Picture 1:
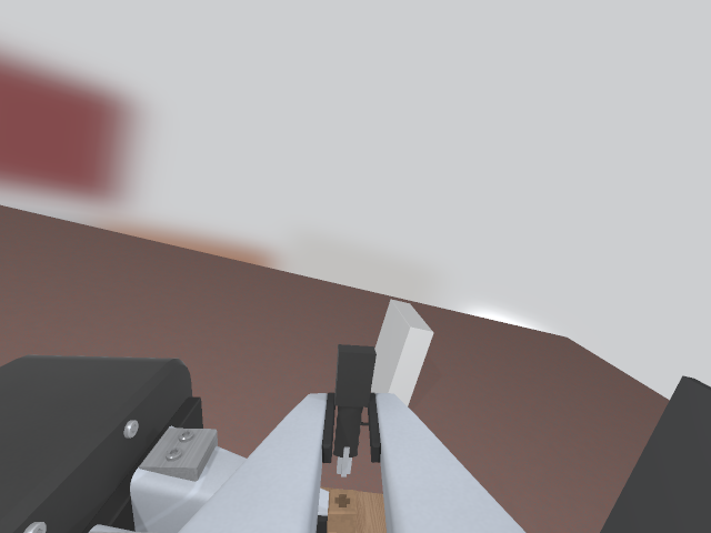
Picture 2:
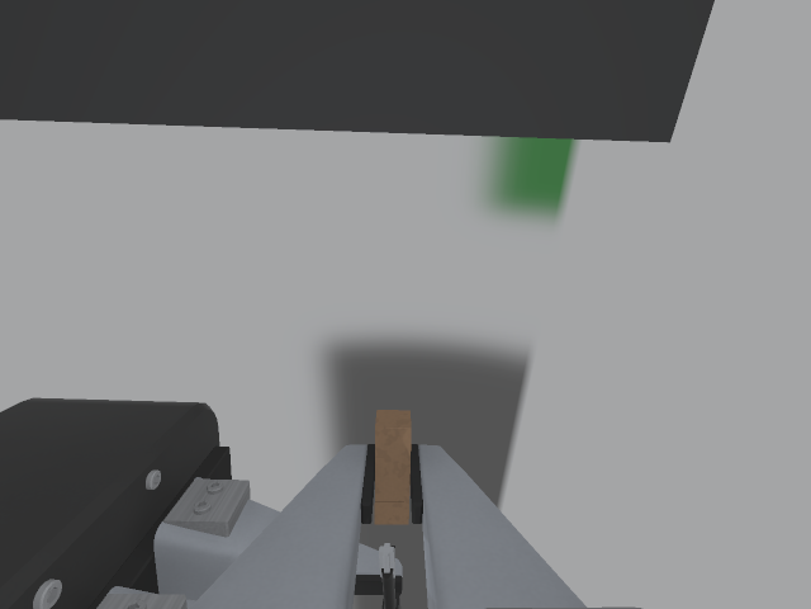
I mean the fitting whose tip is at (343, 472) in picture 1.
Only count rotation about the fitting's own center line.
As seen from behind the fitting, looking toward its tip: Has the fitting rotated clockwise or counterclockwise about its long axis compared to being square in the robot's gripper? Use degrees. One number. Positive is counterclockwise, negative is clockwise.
5
